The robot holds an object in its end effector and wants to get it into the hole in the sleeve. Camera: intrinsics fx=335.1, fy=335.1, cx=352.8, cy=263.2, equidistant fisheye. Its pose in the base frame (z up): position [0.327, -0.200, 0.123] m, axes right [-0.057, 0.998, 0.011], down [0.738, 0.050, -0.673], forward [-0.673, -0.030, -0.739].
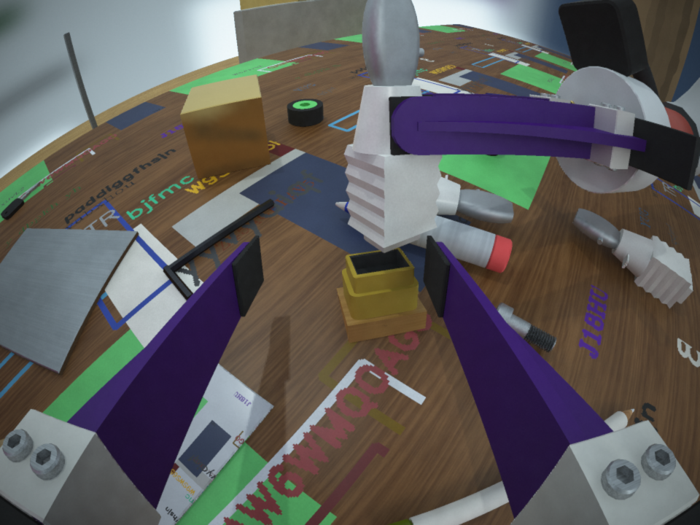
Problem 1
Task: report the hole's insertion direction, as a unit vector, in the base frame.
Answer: [0.30, 0.08, -0.95]

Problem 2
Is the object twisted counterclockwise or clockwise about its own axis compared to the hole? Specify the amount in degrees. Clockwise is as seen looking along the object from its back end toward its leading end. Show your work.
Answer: Across its leading end, its midline runs from (374, 246) to (408, 233)
Matched to the hole, that would run from (370, 242) to (412, 237)
So it's rolled about 21° counterclockwise
So: counterclockwise, 21°

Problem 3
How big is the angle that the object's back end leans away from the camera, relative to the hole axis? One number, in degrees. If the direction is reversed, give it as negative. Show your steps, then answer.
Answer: If it were straight, the object would be seen about 64° from end-on
It's seen about 61° from end-on
Its back end leans 64 - 61 = 3° toward the camera, so its leading end points away from the camera
So: -3

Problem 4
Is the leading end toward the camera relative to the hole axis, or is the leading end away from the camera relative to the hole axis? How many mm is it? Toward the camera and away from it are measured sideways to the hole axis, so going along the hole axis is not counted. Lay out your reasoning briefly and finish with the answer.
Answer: Leading end at (391, 239), hole at (378, 261)
Gap along the axis ≈ 6.5 mm
Pushed straight in, it lands at (391, 253)
Its miss has a component of 7.5 px away from the camera
Scale that way ≈ 1.15 px/mm
Offset = 7.5 / 1.15 = 6.5 mm
So: away, 6.5 mm

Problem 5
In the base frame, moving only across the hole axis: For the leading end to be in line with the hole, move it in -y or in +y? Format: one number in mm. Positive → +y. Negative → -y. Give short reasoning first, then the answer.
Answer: Move right ≈ -5.5 mm, along [0.00, 1.00, 0.09]
Move away from the camera ≈ -6.5 mm, along [-0.95, 0.03, -0.30]
y: -5.5 × 1.0 + -6.5 × 0.03 = -5.7 mm
So: -5.7

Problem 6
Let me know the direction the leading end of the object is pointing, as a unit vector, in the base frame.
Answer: [0.24, 0.06, -0.97]

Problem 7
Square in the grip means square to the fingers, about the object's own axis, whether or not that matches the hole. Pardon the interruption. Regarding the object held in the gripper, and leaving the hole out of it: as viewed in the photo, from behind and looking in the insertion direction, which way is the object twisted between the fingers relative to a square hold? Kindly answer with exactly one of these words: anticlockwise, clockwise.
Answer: anticlockwise

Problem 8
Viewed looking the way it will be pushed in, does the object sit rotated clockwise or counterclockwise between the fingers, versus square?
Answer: counterclockwise

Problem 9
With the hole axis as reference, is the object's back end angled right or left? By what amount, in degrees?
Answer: right, 1°

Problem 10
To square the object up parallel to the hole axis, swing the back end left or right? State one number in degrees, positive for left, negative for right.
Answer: +1

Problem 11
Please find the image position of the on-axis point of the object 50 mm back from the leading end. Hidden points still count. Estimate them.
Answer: (393, 118)

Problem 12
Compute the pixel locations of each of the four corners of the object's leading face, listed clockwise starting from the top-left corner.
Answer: (365, 240), (398, 228), (418, 239), (384, 253)

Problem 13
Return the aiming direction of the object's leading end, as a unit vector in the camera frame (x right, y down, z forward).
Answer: [0.04, 0.83, 0.55]

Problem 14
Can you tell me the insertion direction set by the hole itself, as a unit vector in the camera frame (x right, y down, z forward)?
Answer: [0.05, 0.87, 0.50]

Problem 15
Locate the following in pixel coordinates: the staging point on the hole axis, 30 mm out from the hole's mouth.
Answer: (376, 190)

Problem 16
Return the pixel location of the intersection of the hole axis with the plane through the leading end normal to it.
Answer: (378, 246)

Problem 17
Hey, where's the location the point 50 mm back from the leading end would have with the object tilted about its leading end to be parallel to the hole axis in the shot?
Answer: (389, 117)
